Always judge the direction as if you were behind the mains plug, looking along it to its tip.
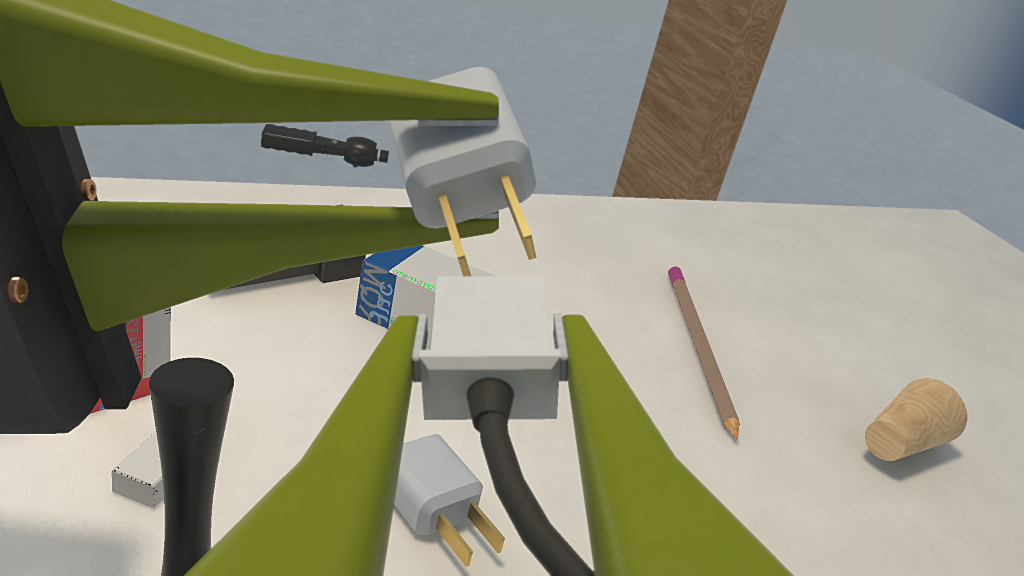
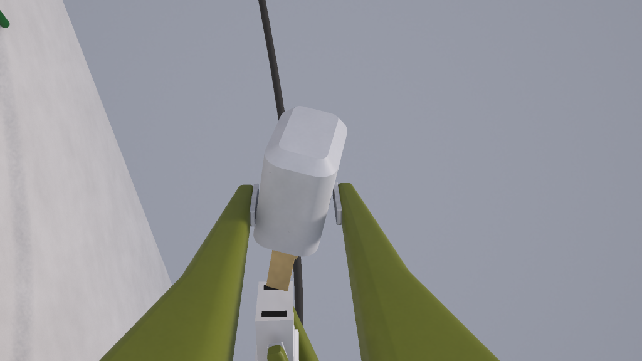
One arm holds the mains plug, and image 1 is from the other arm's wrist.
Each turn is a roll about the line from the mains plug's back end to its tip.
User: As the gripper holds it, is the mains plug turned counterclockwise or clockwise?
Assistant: clockwise
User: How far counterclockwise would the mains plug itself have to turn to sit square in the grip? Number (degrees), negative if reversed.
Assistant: 13
